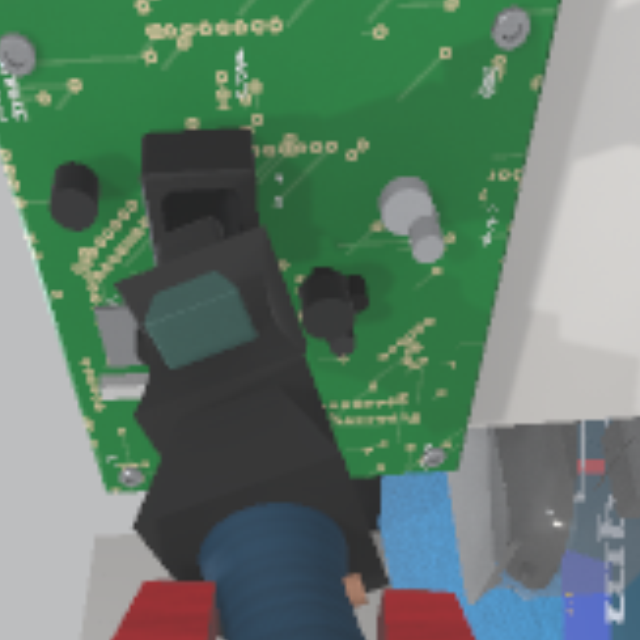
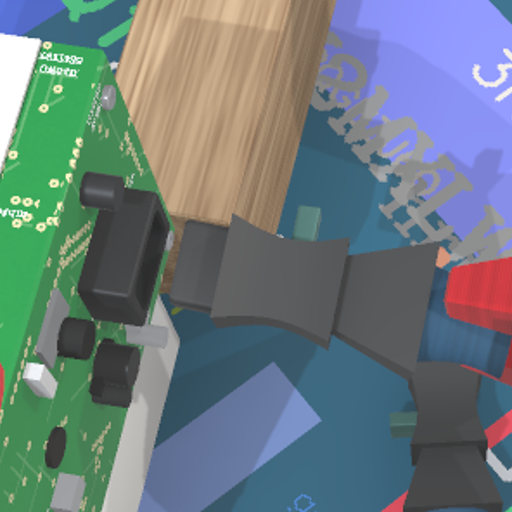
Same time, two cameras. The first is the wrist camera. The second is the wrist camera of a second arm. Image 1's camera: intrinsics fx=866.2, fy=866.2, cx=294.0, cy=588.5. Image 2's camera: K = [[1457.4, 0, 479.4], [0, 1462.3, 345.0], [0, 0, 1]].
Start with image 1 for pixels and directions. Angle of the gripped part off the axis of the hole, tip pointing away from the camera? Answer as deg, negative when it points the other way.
1
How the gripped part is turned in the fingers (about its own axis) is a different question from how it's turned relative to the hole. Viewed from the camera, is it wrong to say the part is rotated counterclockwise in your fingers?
No
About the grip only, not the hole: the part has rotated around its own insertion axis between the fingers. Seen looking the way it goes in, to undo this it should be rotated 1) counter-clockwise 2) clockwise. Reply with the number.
2
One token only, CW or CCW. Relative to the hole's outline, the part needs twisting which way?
CW
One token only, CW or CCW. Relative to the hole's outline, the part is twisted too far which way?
CCW
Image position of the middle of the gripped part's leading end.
[206, 273]
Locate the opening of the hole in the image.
[206, 249]
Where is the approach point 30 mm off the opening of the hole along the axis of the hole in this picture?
[211, 427]
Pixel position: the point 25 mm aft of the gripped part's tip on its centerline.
[241, 421]
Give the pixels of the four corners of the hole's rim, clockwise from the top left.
[163, 195], [235, 190], [244, 298], [180, 302]
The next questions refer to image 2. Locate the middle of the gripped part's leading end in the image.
[179, 262]
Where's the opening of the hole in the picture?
[150, 260]
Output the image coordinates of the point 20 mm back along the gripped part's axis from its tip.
[293, 286]
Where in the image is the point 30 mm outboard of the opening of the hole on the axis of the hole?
[321, 286]
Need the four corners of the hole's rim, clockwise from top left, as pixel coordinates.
[156, 209], [165, 231], [144, 310], [135, 290]
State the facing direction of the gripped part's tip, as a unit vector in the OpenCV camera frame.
[-0.98, -0.20, -0.09]
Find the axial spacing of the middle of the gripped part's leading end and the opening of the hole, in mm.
5.0
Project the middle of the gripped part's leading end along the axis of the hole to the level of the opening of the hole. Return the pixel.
[151, 258]
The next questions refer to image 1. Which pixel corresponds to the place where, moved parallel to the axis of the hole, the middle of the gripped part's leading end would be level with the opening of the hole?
[205, 247]
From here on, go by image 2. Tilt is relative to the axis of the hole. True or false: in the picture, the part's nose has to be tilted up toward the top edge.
False
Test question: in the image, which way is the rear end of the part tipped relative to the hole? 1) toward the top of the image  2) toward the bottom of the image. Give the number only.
2
